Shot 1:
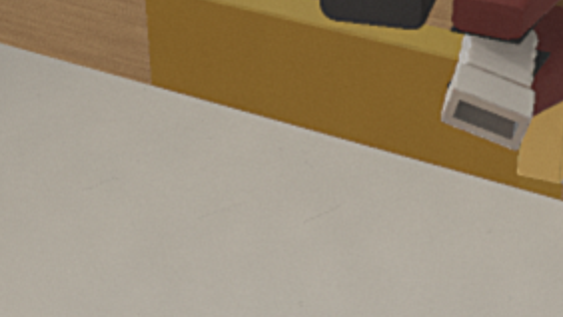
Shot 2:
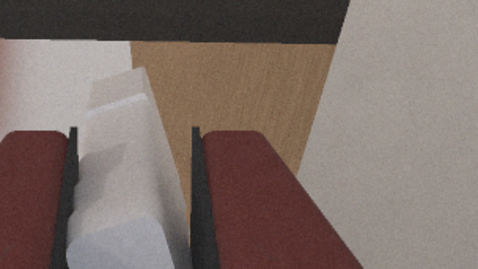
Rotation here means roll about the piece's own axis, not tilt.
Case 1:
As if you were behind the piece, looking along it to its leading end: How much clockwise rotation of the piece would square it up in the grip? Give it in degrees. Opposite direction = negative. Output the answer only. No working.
18

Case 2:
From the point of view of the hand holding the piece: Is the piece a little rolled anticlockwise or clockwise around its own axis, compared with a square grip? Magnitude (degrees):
18° anticlockwise

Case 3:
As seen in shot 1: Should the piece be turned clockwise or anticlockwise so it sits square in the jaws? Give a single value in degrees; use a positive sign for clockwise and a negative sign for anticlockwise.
-18

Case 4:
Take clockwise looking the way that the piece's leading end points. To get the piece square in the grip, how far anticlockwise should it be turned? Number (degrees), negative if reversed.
-18
